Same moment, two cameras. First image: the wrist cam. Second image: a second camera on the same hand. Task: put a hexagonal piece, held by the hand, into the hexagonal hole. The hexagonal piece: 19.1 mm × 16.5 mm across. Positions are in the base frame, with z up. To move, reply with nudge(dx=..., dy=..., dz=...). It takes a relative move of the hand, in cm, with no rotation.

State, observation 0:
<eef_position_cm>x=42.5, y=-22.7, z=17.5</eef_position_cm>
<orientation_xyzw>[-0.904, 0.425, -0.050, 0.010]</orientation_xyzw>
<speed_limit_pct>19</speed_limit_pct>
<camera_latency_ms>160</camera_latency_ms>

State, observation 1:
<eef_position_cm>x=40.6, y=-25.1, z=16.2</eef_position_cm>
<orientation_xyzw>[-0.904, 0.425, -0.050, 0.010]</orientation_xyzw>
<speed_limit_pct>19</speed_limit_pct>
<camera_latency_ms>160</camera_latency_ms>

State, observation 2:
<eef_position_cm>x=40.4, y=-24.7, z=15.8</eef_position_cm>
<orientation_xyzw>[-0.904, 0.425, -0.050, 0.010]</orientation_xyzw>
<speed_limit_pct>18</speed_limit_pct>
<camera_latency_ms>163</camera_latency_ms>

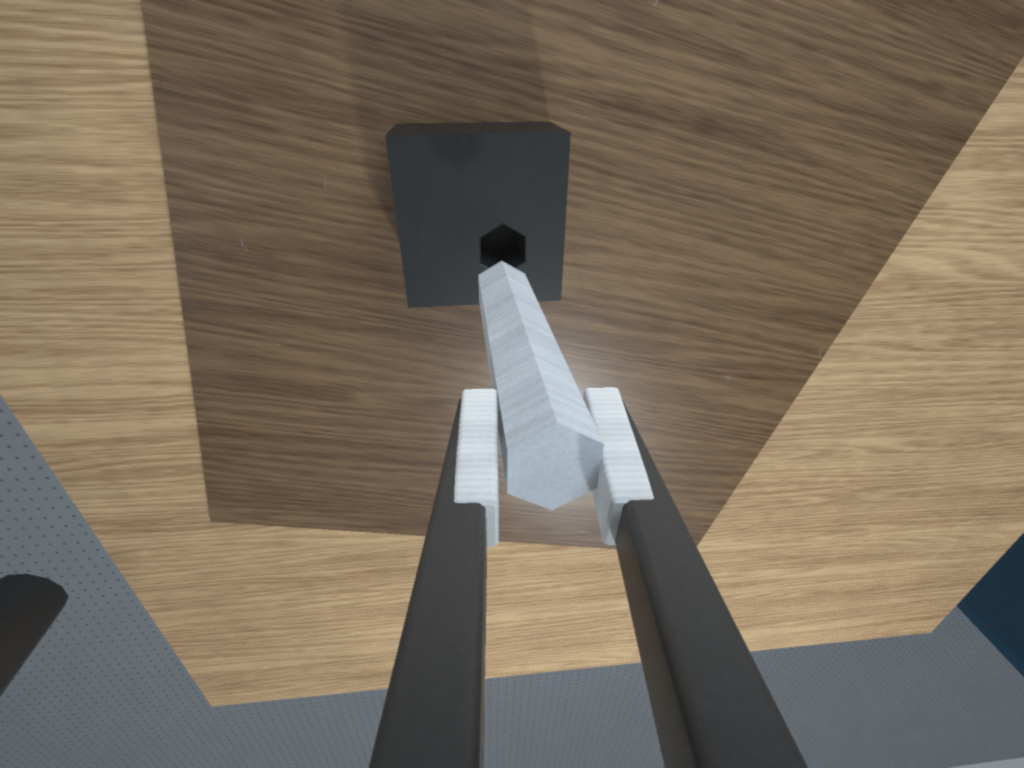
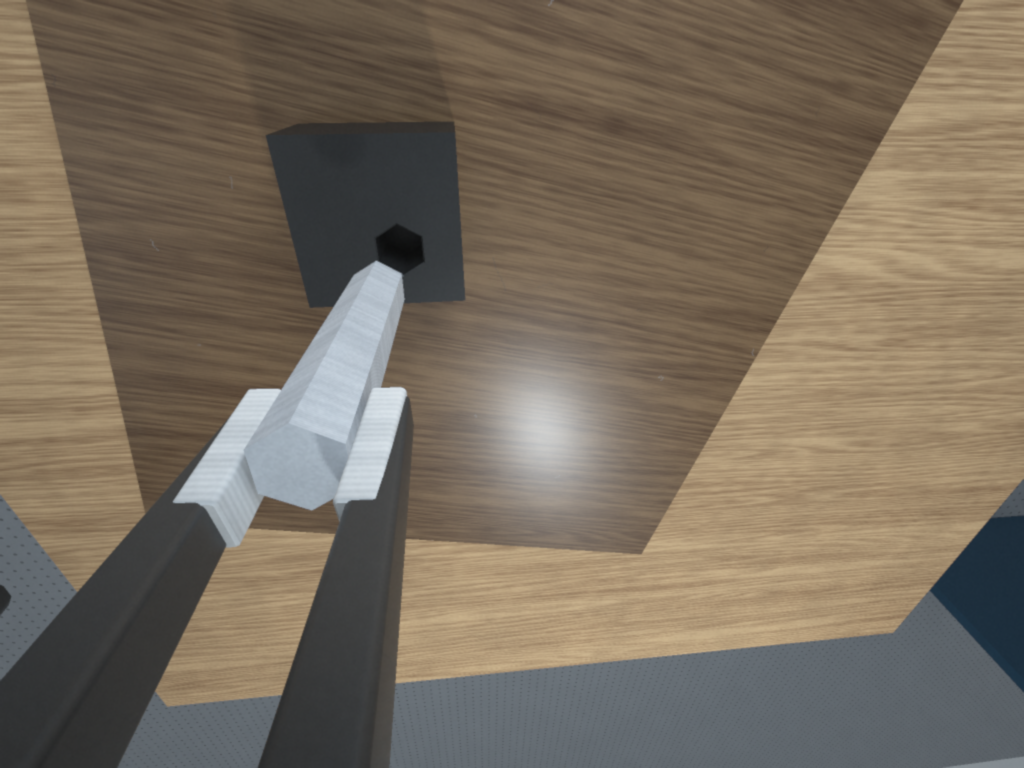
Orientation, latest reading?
[-0.904, 0.425, -0.050, 0.010]
